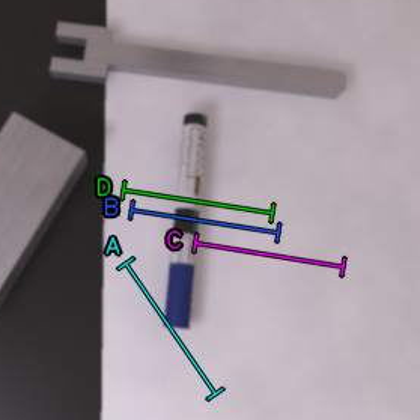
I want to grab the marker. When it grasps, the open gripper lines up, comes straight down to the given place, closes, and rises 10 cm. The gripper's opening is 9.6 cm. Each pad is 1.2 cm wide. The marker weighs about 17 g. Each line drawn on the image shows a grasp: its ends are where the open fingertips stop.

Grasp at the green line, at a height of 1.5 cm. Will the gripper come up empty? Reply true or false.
true
